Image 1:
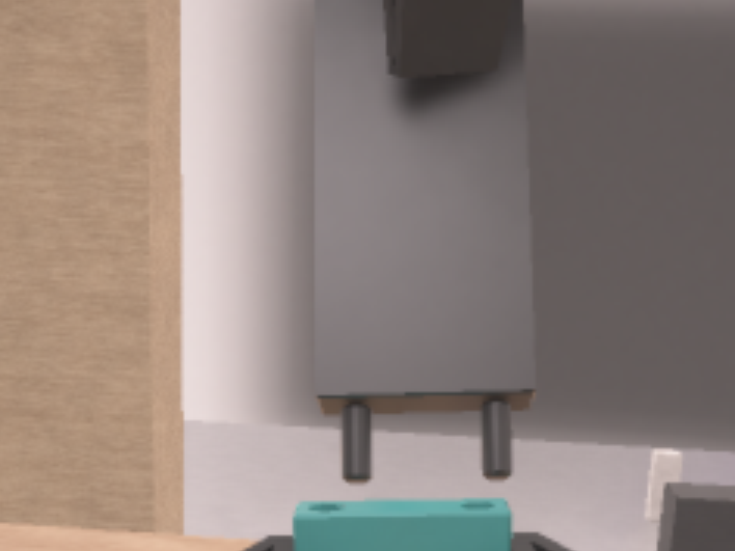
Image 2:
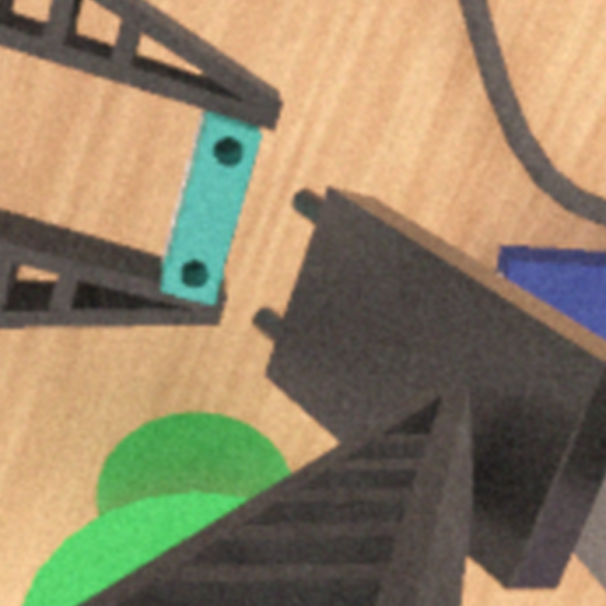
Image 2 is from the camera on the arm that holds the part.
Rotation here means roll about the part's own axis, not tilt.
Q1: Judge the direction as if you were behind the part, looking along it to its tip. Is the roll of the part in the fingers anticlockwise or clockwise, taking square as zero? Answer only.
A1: clockwise

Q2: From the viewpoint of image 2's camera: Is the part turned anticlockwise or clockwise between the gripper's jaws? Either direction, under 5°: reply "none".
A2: clockwise
